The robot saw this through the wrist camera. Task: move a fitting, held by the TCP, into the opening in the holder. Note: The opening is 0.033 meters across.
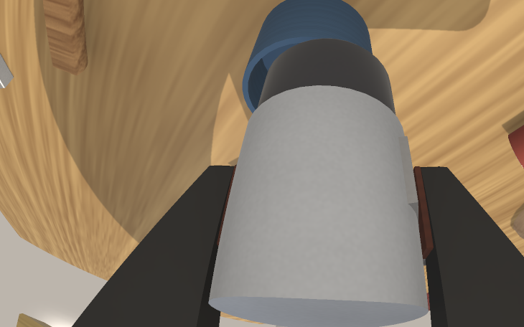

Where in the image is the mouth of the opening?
(309, 95)

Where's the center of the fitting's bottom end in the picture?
(327, 88)

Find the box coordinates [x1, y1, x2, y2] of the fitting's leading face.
[269, 38, 386, 128]

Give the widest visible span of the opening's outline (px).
124 px

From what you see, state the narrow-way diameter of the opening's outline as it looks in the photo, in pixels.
93 px

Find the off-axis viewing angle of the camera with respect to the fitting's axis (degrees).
41 deg

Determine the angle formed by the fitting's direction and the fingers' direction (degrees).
0 deg

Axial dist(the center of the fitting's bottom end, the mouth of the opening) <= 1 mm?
yes

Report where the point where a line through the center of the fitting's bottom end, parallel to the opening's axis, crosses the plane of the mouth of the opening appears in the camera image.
(327, 87)

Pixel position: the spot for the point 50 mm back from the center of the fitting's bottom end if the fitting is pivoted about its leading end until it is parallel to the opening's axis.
(323, 292)

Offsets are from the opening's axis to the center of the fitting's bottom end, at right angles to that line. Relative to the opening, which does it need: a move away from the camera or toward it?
away

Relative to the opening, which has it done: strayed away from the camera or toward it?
toward

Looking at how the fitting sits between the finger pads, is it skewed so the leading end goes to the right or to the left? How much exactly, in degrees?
0 deg

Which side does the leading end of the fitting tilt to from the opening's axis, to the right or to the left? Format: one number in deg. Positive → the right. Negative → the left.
1
